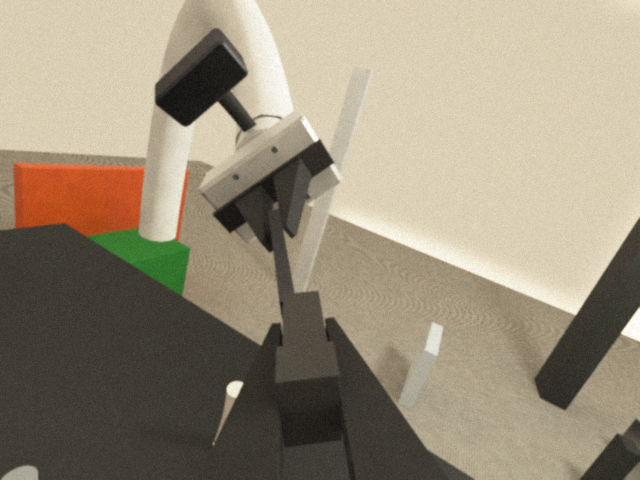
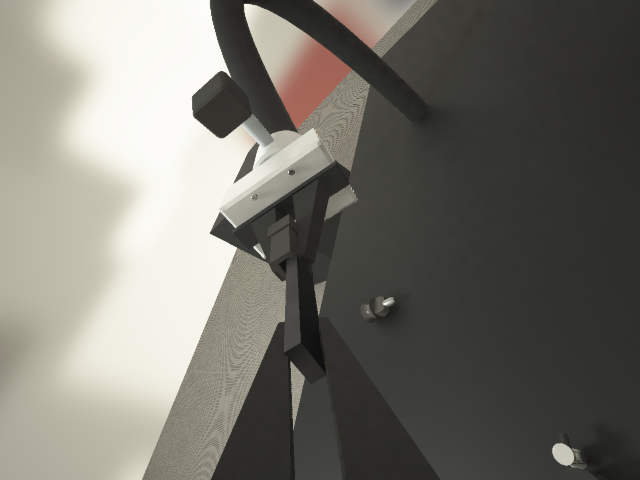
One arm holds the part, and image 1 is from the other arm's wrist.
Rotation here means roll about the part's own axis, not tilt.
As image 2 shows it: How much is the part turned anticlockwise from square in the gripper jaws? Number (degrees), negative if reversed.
28
